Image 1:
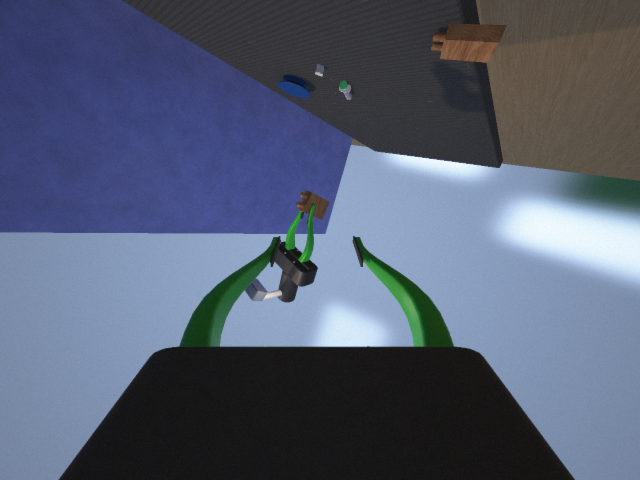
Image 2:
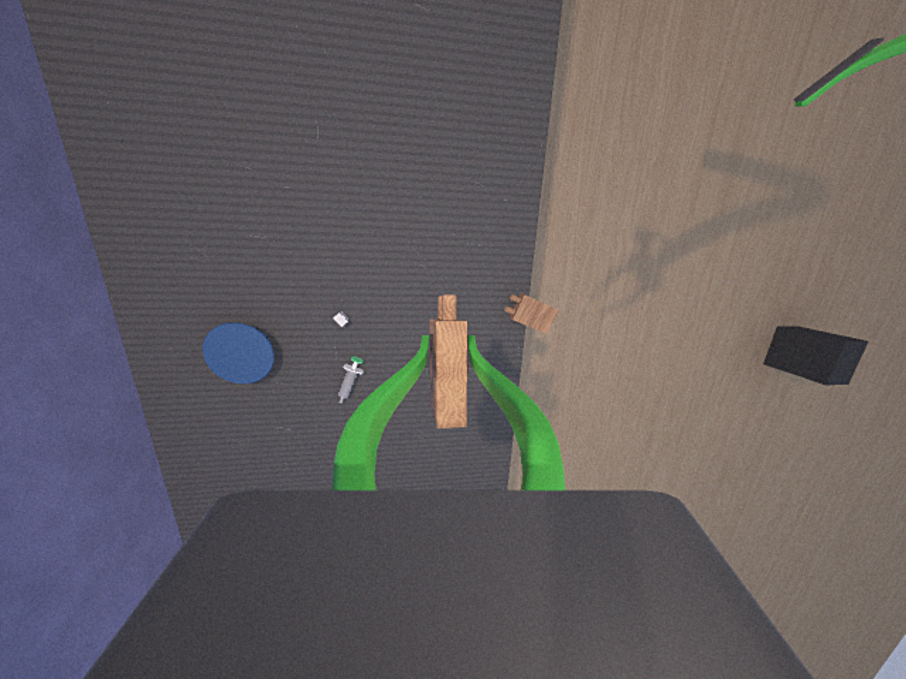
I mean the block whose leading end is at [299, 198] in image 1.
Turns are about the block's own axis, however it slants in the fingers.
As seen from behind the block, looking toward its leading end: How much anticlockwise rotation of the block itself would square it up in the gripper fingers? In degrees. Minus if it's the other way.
8
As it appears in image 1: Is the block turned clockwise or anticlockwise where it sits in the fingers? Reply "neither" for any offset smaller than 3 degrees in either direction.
Anticlockwise
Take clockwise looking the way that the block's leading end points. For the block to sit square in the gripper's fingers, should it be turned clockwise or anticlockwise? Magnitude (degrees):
Anticlockwise, 8 degrees
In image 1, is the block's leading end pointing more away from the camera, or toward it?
Toward
